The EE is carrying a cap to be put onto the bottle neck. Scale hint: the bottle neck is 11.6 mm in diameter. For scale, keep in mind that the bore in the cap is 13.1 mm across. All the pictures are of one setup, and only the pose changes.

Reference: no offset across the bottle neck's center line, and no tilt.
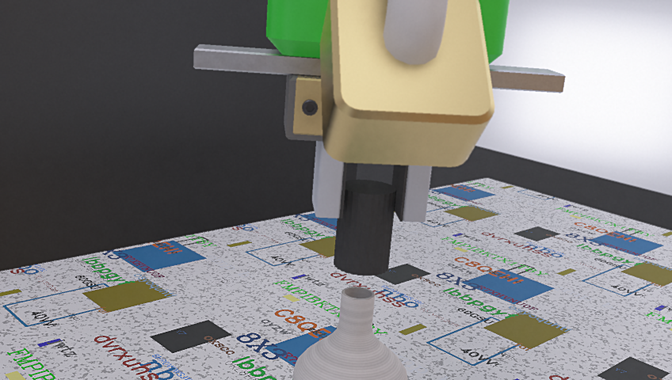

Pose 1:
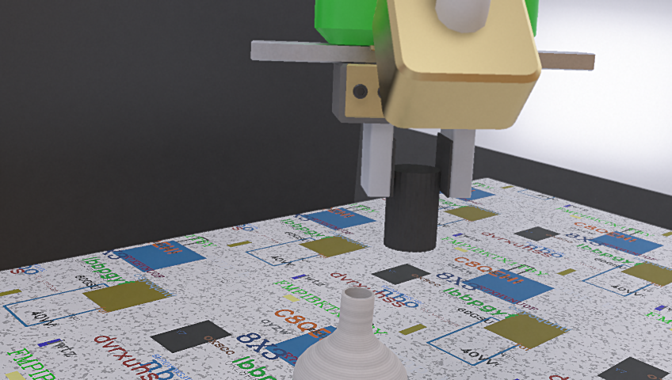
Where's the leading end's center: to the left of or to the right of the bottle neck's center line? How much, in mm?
16.1 mm right
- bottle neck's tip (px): (358, 292)
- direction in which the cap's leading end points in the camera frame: [-0.04, 0.98, 0.21]
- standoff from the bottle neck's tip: 13.5 mm

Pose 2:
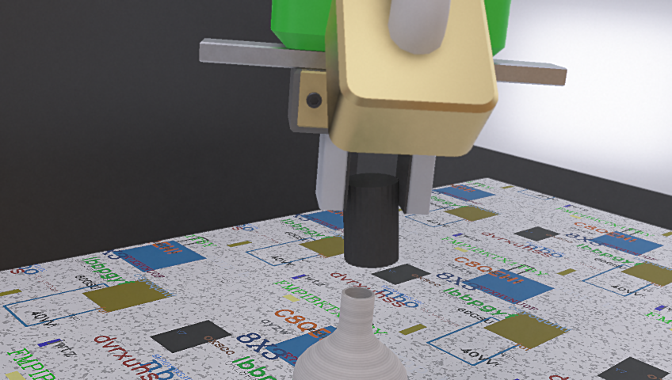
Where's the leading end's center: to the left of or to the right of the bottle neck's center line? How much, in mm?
3.3 mm right
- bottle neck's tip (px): (358, 292)
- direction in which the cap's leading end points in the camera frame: [0.02, 0.96, 0.28]
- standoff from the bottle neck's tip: 12.0 mm

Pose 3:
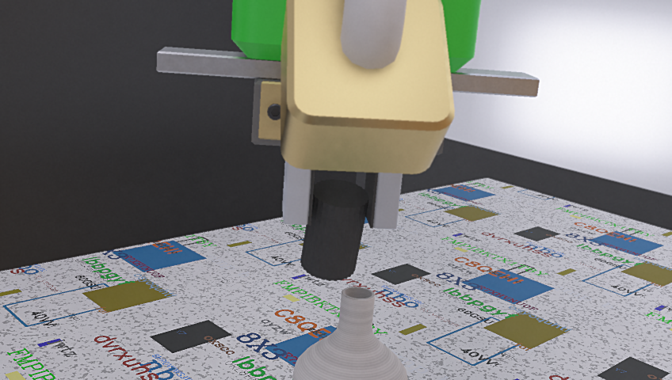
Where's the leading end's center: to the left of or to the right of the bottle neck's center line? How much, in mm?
11.2 mm left
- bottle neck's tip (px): (358, 292)
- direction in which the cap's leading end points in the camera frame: [-0.15, 0.87, 0.47]
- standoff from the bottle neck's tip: 10.0 mm

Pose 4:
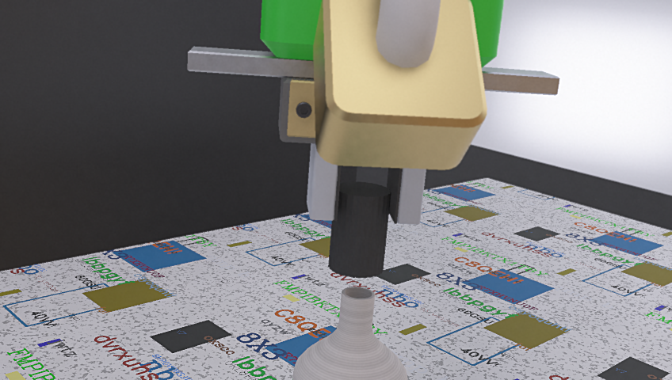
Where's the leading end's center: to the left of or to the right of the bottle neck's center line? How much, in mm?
1.7 mm left
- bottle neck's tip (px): (358, 292)
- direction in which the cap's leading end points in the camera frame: [-0.08, 0.96, 0.27]
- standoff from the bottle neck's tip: 9.2 mm

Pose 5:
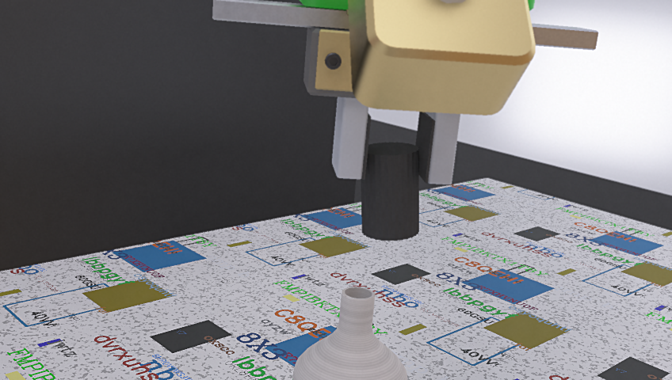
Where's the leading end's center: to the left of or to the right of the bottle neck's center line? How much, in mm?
8.7 mm right
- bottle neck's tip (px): (358, 292)
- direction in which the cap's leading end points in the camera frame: [0.03, 0.96, 0.28]
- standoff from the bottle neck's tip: 24.9 mm

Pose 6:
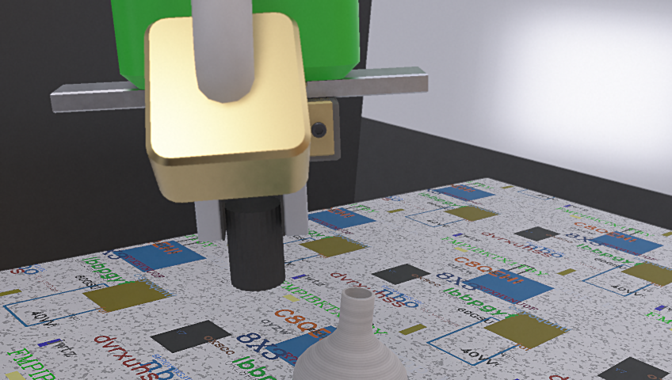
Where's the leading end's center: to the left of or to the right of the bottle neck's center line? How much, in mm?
34.6 mm left
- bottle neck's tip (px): (358, 292)
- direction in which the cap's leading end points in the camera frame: [0.04, 0.95, 0.32]
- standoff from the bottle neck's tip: 1.3 mm

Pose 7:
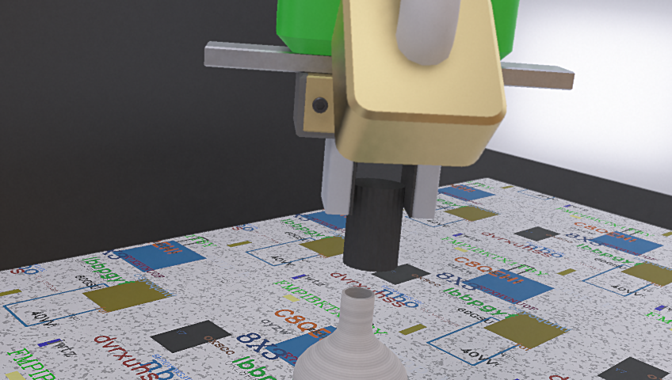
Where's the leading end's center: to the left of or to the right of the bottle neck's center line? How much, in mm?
3.0 mm right
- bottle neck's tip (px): (358, 292)
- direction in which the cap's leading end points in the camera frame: [-0.08, 0.98, 0.20]
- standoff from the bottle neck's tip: 11.0 mm
